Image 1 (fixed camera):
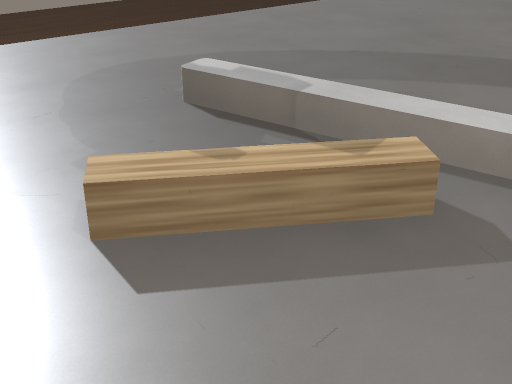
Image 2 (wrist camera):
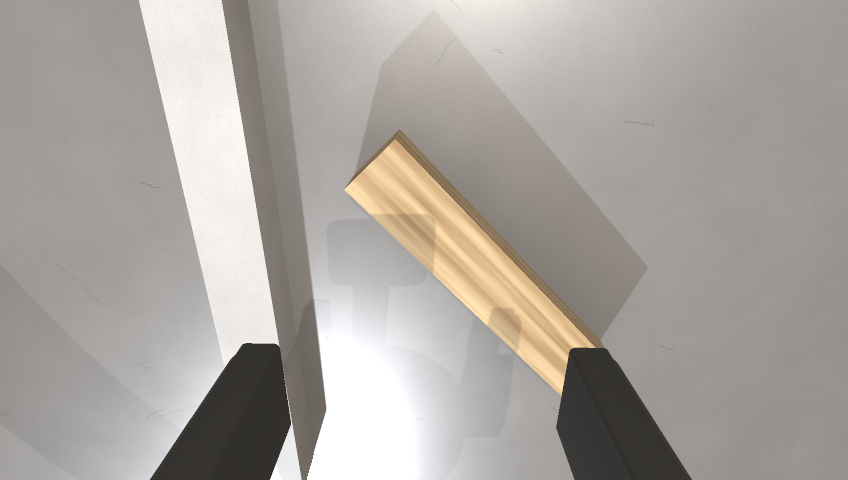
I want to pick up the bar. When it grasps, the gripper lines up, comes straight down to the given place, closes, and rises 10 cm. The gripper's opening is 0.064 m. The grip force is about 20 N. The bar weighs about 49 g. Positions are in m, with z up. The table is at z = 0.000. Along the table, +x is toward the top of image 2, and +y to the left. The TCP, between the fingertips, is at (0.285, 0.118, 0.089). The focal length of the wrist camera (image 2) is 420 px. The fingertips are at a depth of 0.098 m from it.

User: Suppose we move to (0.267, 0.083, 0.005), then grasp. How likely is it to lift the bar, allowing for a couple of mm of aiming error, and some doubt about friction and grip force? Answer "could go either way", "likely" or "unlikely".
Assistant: could go either way

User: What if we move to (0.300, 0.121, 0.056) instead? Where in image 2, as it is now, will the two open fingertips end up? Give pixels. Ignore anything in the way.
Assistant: (303, 267) and (522, 270)

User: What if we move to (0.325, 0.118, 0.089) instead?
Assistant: (260, 224) and (587, 228)
